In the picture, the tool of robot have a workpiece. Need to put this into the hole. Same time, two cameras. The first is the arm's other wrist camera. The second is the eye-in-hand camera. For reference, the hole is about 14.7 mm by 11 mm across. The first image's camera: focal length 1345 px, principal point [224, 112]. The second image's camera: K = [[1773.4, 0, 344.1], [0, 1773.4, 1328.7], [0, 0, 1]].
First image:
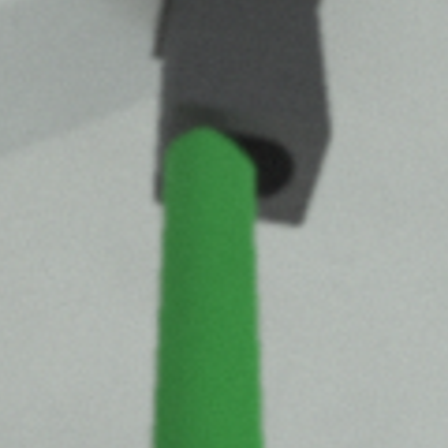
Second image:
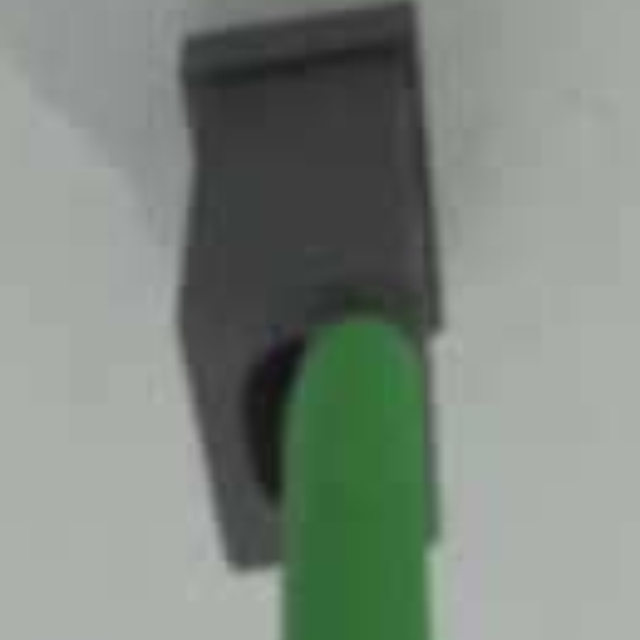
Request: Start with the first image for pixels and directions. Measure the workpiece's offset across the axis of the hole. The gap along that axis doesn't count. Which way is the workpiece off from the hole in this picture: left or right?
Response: left
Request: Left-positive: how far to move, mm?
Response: -4.2 mm
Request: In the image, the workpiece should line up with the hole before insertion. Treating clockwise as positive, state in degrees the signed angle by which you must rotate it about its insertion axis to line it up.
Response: -26°
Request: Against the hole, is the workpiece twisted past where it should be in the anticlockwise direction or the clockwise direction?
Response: clockwise
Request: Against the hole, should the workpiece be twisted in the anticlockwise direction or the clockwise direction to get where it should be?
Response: anticlockwise
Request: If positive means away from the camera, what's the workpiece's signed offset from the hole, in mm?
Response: -4.6 mm
